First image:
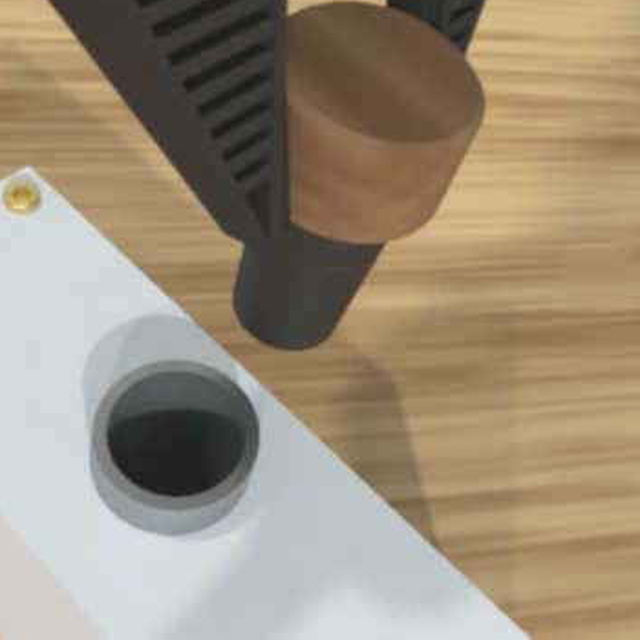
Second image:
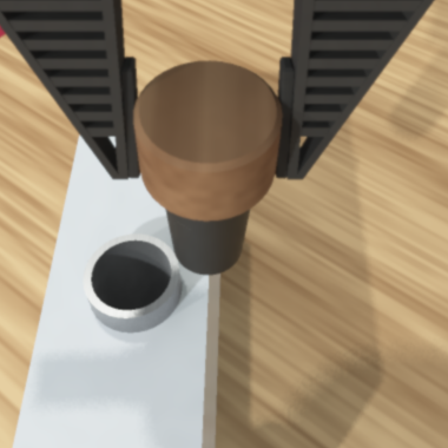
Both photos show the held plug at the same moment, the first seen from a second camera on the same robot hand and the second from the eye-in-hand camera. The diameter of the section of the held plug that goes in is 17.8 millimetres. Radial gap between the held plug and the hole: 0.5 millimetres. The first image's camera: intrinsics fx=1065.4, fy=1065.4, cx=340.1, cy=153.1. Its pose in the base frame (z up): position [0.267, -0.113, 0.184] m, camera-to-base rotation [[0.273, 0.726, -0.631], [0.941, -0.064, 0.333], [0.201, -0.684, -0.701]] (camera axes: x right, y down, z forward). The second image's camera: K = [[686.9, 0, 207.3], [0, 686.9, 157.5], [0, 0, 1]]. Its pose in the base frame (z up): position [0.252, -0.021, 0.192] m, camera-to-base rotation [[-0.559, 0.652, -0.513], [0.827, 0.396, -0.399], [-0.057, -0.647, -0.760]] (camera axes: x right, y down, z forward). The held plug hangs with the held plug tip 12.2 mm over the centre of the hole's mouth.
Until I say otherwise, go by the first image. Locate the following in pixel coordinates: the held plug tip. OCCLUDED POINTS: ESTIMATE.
[285, 304]
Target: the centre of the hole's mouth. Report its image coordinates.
[177, 431]
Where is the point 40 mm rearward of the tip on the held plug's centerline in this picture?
[370, 95]
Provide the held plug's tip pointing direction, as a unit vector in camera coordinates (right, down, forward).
[-0.27, 0.68, 0.68]
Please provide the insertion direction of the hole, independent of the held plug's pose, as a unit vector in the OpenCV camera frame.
[-0.20, 0.68, 0.70]
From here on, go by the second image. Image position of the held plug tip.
[207, 244]
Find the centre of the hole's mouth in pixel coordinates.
[131, 274]
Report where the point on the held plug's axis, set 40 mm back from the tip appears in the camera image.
[207, 124]
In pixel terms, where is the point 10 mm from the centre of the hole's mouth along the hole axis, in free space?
[124, 250]
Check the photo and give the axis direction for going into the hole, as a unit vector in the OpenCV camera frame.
[0.06, 0.65, 0.76]
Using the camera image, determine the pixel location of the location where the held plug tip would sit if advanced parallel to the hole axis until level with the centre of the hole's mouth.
[210, 273]
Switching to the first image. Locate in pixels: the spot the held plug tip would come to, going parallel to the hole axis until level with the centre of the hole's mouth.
[272, 353]
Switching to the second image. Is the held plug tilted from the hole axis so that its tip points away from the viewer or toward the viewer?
Away
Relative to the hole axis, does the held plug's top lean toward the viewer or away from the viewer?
Toward
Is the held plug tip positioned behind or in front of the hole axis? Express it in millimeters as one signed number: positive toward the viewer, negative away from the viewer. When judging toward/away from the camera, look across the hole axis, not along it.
4.1
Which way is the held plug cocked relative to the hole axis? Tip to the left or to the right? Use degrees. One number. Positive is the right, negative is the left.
-3
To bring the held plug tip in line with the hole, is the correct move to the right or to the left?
Left
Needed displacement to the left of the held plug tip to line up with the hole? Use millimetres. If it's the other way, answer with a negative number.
18.1
